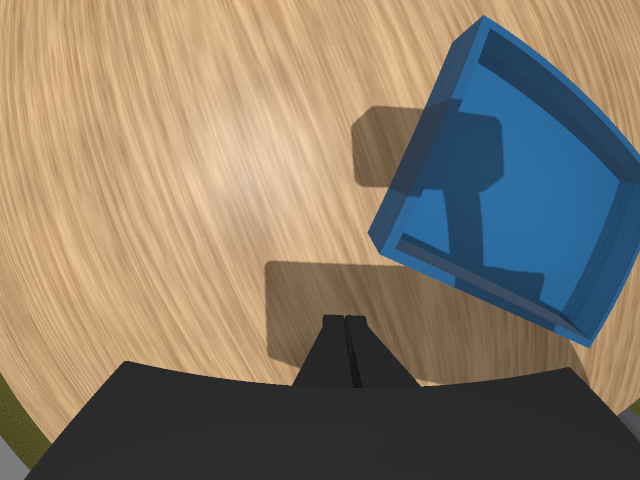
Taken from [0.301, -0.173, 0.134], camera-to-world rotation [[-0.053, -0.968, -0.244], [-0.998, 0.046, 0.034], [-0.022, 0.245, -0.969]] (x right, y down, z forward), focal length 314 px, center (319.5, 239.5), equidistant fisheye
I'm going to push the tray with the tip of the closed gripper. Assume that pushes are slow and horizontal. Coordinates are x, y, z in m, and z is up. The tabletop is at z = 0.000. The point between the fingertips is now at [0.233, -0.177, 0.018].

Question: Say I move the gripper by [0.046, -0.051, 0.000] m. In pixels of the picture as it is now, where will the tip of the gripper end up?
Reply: [467, 215]

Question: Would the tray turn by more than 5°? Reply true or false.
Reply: true

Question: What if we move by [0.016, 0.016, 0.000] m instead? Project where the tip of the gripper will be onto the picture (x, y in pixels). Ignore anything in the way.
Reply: [302, 296]

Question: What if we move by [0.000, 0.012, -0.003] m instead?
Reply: [314, 325]
